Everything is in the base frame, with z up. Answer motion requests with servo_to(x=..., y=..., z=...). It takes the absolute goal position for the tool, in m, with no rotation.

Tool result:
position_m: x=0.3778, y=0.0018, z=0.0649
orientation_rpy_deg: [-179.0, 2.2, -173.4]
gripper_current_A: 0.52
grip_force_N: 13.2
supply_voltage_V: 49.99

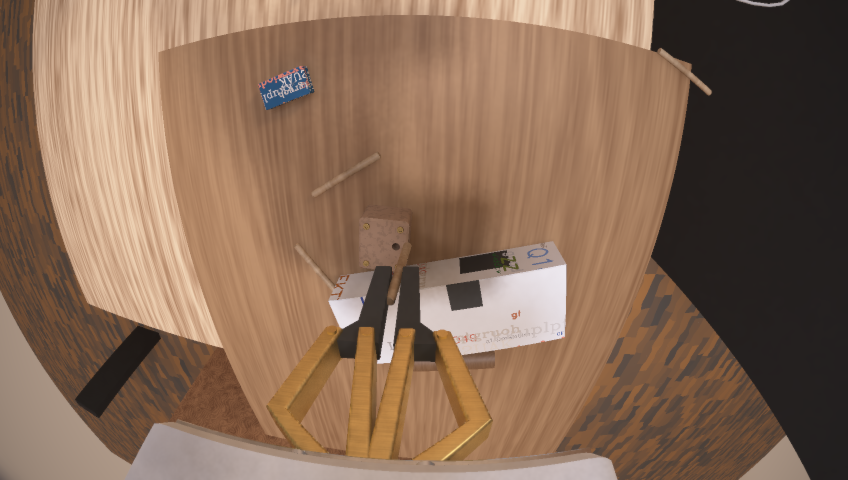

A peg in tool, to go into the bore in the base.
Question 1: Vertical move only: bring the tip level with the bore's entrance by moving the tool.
servo_to(x=0.3778, y=0.0018, z=0.0562)
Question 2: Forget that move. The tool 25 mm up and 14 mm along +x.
servo_to(x=0.3918, y=0.0018, z=0.0899)
